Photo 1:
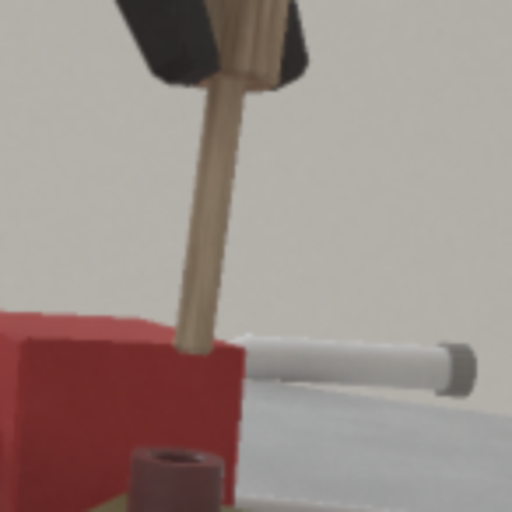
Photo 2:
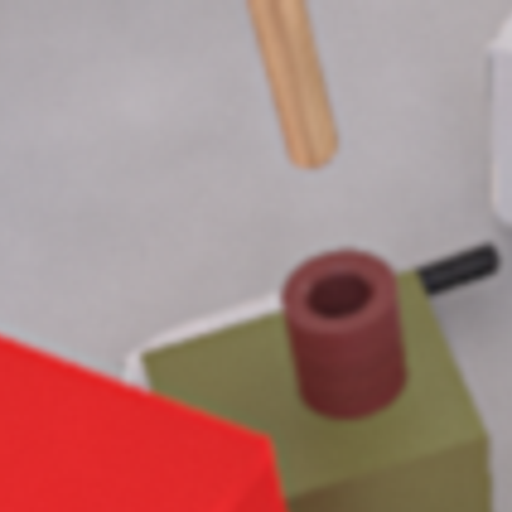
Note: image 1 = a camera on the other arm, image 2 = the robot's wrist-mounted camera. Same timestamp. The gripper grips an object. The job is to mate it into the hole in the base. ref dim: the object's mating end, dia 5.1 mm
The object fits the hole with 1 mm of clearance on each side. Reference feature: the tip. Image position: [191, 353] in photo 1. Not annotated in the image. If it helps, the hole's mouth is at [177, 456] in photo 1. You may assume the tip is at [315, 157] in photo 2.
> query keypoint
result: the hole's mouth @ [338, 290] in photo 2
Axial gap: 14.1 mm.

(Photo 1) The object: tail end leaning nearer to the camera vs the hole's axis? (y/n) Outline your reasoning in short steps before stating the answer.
If it were straight, the object would be seen about 84° from end-on
It's seen about 89° from end-on
Its tail end leans 89 - 84 = 5° further from the camera, so its tip points nearer to the camera
So: No
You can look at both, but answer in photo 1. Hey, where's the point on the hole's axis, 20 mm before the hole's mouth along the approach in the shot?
[188, 308]
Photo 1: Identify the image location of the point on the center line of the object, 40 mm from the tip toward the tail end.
[230, 56]
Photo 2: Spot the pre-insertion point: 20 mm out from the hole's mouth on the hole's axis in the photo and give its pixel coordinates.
[309, 101]
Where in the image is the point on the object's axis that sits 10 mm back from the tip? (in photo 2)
[289, 53]
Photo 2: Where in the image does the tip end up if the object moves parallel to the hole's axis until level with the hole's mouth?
[335, 285]
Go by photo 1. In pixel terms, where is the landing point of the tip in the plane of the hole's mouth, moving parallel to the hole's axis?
[183, 457]
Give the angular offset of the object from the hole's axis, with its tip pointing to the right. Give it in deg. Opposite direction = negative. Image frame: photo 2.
+5
